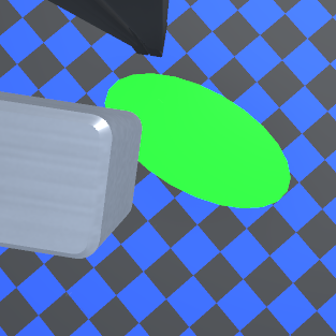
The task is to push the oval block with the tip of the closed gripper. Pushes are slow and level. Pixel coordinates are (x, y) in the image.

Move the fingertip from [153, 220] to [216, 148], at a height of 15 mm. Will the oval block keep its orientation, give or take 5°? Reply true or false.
false
